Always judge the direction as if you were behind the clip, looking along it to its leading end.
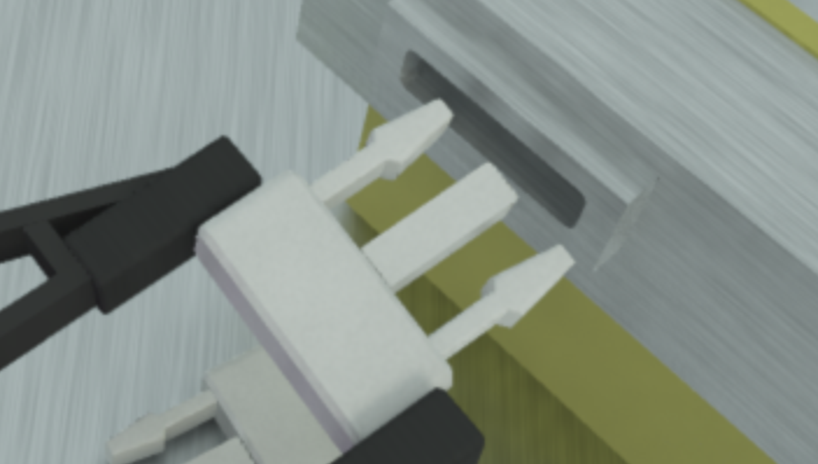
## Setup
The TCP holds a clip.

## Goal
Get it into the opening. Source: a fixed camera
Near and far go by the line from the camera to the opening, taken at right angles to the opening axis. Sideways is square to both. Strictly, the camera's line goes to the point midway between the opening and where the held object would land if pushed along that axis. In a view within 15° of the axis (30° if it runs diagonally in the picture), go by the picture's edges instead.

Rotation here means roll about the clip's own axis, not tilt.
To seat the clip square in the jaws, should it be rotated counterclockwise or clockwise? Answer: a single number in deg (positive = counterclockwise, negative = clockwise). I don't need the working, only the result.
10
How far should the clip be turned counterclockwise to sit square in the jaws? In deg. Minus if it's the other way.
10
